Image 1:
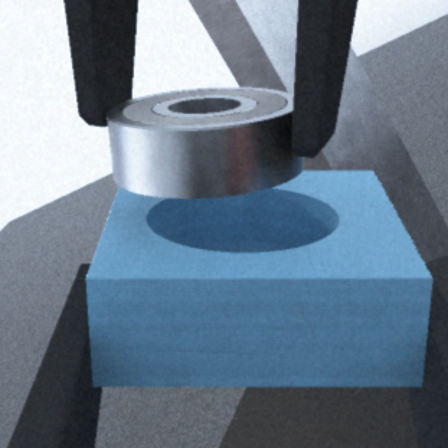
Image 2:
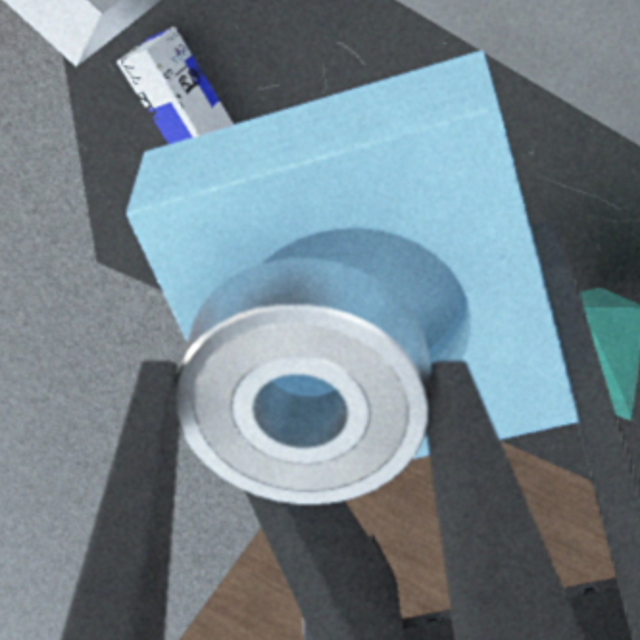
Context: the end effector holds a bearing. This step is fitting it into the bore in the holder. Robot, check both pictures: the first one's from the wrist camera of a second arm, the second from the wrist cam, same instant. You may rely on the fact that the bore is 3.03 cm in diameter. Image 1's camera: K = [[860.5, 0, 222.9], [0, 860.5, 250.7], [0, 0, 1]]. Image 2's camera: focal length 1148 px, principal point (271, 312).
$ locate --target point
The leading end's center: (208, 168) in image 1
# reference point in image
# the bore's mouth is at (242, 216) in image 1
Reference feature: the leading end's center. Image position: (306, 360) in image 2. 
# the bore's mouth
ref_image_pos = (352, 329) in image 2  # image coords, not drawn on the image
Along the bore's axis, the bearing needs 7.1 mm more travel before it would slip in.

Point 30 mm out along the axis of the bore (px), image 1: (244, 20)
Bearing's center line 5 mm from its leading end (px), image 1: (206, 137)
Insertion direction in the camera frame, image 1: [0.00, 0.93, 0.38]
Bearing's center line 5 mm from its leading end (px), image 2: (303, 385)
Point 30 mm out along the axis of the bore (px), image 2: (355, 491)
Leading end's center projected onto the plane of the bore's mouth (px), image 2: (307, 327)
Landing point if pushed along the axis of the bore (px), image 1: (208, 211)
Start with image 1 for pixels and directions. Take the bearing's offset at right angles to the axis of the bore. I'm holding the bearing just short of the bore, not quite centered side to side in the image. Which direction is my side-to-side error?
Leftward.
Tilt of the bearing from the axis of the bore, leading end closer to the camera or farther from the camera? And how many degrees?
1° closer
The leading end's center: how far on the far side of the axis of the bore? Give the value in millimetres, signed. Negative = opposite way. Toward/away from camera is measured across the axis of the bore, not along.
2.0
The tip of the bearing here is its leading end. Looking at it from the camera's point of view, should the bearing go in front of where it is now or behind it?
front
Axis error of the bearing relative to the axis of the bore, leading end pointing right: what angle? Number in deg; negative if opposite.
3
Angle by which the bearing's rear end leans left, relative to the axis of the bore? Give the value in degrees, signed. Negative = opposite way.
3
